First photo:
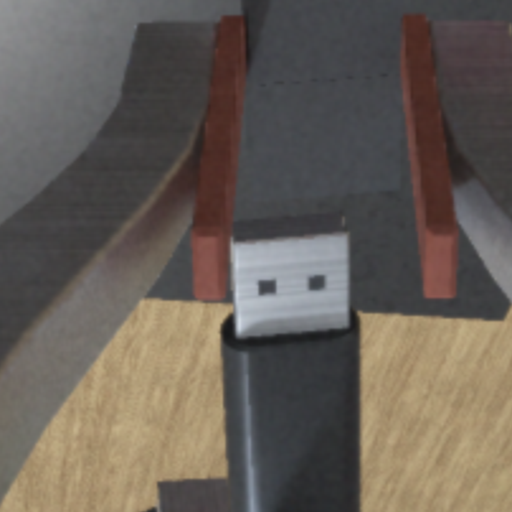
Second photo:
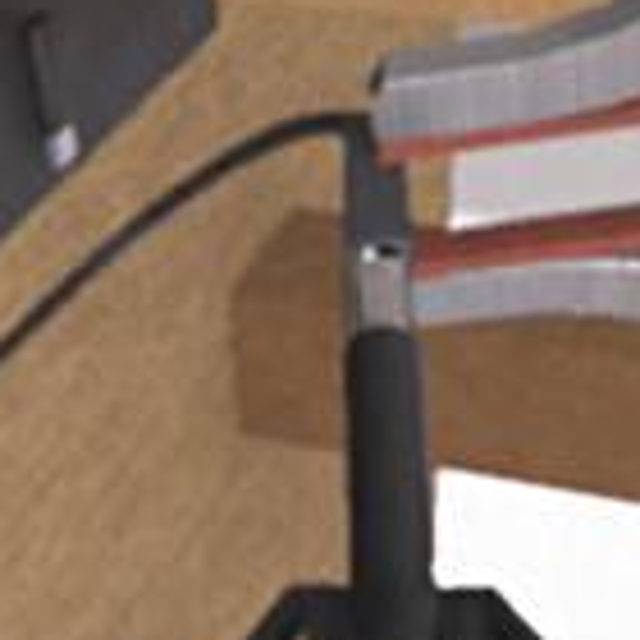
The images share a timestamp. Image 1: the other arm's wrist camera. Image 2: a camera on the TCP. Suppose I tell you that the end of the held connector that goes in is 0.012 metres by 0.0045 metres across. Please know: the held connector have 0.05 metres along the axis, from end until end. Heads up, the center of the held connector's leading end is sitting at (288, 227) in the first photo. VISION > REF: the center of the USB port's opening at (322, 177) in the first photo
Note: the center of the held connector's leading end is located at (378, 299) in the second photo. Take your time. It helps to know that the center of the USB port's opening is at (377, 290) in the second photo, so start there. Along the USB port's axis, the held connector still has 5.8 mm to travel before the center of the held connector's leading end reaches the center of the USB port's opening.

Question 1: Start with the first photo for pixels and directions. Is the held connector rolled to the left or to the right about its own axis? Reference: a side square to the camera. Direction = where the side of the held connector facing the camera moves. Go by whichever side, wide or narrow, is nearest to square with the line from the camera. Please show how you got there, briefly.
Across its tip, its midline runs from (231, 231) to (345, 222)
Square to the camera, that would run from (230, 228) to (345, 225)
So it's rolled about 6° to the right
Answer: right
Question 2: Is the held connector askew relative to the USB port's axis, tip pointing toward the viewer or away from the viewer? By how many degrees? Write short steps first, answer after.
Tip at (288, 227)
30 mm back along its center line: (294, 453)
If it were straight, that would be at (293, 453)
The difference has a component of 0.0 px toward the viewer
At about 6.01 px/mm, that's 0.0 / 6.01 = 0.0 mm
Its back end leans asin(0.0 / 30) = 0° that way
Answer: 0°
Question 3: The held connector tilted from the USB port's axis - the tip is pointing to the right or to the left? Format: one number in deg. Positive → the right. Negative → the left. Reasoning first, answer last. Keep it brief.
Tip at (288, 227)
30 mm back along its center line: (294, 453)
If it were straight, that would be at (293, 453)
The difference has a component of 1.0 px to the right
At about 8.84 px/mm, that's 1.0 / 8.84 = 0.1 mm
Its back end leans asin(0.1 / 30) = 0° that way
Answer: 0
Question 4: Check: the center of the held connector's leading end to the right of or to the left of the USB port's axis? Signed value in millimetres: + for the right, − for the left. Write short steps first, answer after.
Tip at (288, 227), USB port at (322, 177)
Gap along the axis ≈ 5.8 mm
Pushed straight in, it lands at (287, 179)
Its miss has a component of 34.9 px to the left
Scale that way ≈ 9.72 px/mm
Offset = 34.9 / 9.72 = 3.6 mm
Answer: -3.6
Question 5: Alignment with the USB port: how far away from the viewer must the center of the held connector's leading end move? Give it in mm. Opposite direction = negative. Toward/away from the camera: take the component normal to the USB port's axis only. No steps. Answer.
0.3
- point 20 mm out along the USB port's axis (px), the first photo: (323, 336)
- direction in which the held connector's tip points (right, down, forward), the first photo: [-0.02, -0.90, -0.43]
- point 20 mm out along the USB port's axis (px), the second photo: (383, 416)
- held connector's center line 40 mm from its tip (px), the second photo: (391, 590)
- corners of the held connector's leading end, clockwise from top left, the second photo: (357, 256), (399, 255), (397, 340), (358, 341)
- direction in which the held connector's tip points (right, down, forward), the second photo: [0.00, -0.80, 0.60]
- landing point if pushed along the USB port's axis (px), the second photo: (376, 265)
